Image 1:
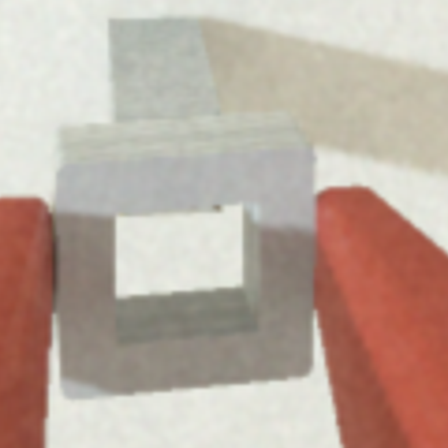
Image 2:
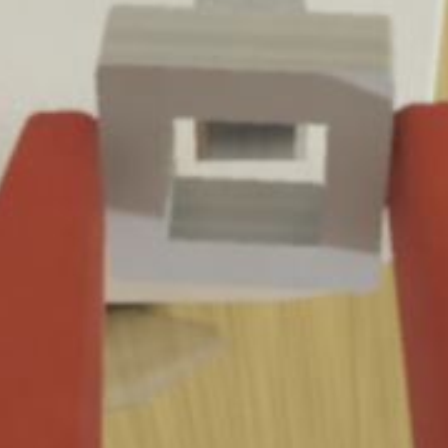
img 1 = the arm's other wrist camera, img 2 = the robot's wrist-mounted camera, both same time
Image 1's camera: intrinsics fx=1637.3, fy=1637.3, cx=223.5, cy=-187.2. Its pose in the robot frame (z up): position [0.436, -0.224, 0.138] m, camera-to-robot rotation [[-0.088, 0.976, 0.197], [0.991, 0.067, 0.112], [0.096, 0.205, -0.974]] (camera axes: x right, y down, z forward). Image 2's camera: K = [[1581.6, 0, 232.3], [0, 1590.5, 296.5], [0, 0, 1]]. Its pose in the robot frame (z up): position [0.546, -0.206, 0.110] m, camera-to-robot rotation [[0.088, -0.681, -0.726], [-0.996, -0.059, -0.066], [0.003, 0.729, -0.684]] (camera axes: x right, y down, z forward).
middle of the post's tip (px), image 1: [170, 170]
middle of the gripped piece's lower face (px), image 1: [175, 229]
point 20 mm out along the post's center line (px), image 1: [193, 321]
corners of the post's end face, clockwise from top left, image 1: [127, 133], [211, 129], [212, 207], [129, 211]
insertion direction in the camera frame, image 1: [-0.10, -0.21, 0.97]
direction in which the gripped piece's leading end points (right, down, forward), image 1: [-0.17, -0.24, 0.96]
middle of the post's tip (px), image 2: [251, 126]
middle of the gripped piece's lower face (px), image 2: [250, 120]
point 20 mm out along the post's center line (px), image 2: [255, 373]
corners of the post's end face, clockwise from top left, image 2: [205, 91], [297, 91], [295, 160], [206, 160]
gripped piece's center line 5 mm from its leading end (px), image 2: [244, 175]
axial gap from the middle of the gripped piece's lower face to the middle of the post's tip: 2.8 mm
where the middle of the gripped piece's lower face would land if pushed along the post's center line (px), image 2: [249, 89]
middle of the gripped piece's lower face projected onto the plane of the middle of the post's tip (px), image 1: [172, 210]

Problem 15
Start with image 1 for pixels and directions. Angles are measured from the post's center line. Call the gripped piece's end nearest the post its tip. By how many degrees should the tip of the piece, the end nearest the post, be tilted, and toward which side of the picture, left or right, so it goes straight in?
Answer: 4° to the right

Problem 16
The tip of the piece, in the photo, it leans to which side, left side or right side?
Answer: left

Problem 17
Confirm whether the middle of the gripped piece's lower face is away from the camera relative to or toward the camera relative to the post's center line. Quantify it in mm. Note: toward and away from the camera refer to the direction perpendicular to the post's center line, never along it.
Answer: 2.9 mm away

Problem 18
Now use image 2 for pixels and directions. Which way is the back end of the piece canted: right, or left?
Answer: It's canted left.

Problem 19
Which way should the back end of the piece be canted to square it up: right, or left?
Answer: It should be canted right.
